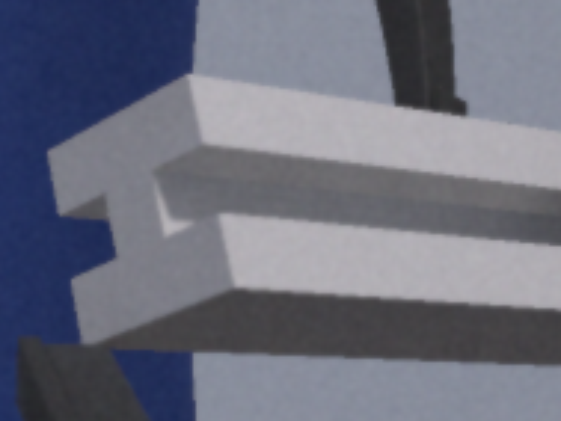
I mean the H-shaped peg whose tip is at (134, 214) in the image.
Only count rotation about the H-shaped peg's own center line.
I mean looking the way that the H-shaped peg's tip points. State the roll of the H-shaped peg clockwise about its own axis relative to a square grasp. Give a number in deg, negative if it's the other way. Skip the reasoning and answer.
7
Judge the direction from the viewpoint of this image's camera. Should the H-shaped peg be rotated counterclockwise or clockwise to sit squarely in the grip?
clockwise
